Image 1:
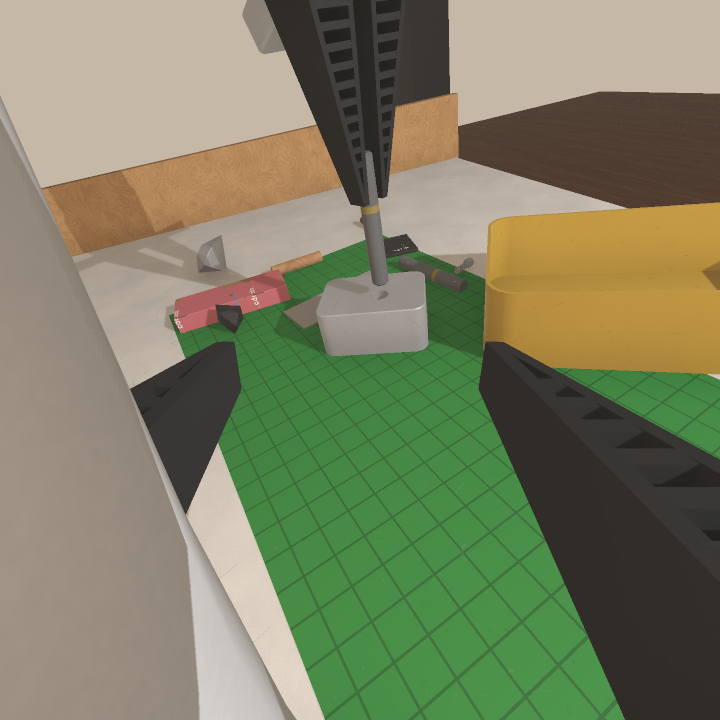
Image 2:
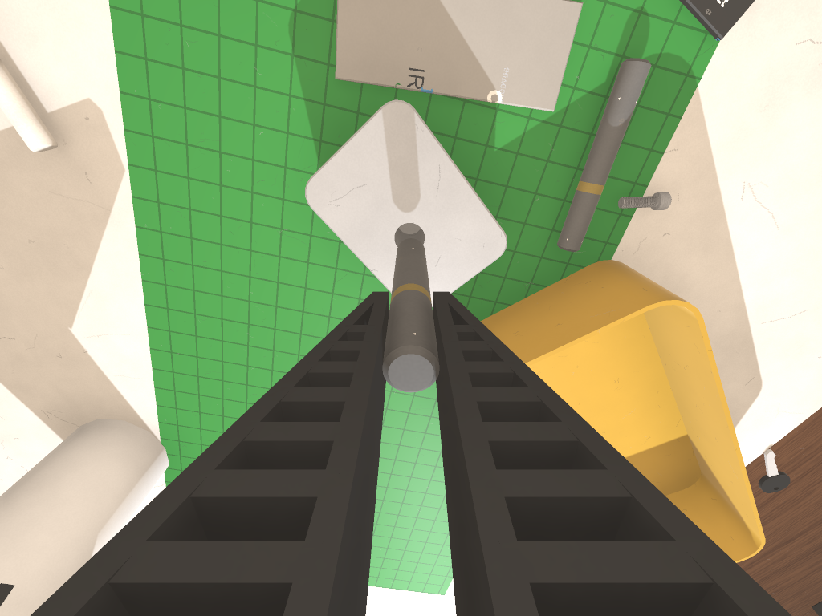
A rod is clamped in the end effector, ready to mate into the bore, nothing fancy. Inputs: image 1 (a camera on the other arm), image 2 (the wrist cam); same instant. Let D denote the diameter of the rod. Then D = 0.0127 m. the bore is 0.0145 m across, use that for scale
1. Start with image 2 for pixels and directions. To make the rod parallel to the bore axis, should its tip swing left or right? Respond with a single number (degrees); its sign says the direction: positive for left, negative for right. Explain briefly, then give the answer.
Tip at (411, 251)
50 mm back along its center line: (411, 296)
If it were straight, that would be at (411, 296)
The difference has a component of 0.0 px left
At about 3.1 px/mm, that's 0.0 / 3.1 = 0.0 mm
Its rear end leans asin(0.0 / 50) = 0° that way
Answer: 0

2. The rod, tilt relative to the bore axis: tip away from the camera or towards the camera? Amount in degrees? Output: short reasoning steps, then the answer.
If it were straight, the rod would be seen about 17° from end-on
It's seen about 17° from end-on
Its rear end leans 17 - 17 = 0°
Answer: 0°

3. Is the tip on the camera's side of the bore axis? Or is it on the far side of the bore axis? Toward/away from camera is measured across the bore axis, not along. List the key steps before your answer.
Image 2: tip at (411, 251), bore at (409, 238)
Image 1: tip at (380, 282), bore at (379, 294)
Let g be the gap along the axis, d the offset away from image 2's camera, and s the offset to the right in image 2
s ≈ 0.7 mm
In image 2 it looks 5.8 mm out along the axis: 0.25 g + 0.97 d - 0.01 s = 5.8
In image 1 it looks 9.0 mm out along the axis: 0.88 g - 0.36 d + 0.32 s = 9.0
Solving: g = 11.2 mm, d = 3.1 mm
Answer: Far side
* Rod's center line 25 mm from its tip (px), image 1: (376, 251)
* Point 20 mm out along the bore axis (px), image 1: (375, 271)
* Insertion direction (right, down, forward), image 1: [0.16, 0.78, 0.61]
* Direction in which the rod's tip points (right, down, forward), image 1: [0.16, 0.78, 0.61]
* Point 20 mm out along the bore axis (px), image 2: (409, 250)
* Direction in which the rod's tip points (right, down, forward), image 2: [0.00, -0.44, 0.90]
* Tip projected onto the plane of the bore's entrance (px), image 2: (410, 244)
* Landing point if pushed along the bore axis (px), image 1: (382, 295)

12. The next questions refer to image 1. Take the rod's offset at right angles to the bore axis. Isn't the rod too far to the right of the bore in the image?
Yes

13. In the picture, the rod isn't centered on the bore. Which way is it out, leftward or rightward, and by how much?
Rightward, 2.5 mm

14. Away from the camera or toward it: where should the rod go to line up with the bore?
Away from it
